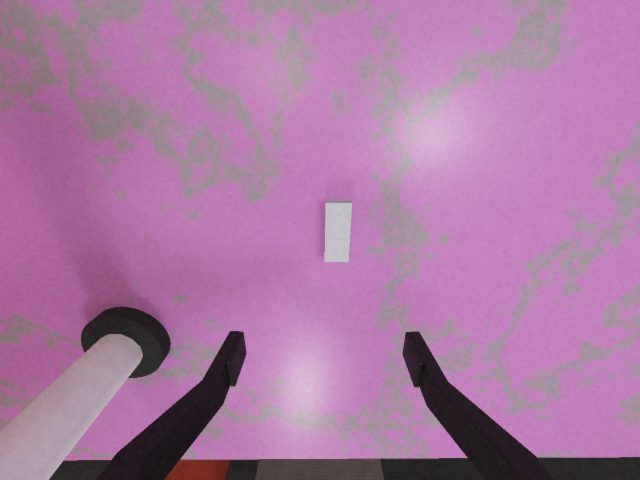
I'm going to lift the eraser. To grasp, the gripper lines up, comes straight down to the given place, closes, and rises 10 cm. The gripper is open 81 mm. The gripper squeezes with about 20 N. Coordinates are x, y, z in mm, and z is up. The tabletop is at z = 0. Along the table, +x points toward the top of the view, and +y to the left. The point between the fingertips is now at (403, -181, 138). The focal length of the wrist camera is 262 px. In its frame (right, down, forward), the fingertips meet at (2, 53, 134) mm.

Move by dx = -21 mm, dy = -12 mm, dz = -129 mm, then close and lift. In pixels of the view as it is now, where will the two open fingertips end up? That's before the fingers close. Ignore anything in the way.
(295, 263) and (376, 263)

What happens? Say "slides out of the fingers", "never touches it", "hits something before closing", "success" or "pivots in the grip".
success

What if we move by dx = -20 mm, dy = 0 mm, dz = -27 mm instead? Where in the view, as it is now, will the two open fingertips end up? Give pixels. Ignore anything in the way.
(260, 334) and (387, 335)

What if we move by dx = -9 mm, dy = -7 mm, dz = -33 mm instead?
(271, 315) and (397, 315)

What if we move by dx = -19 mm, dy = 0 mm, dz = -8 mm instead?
(252, 358) and (395, 358)

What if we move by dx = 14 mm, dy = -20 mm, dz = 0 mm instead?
(282, 321) and (447, 321)
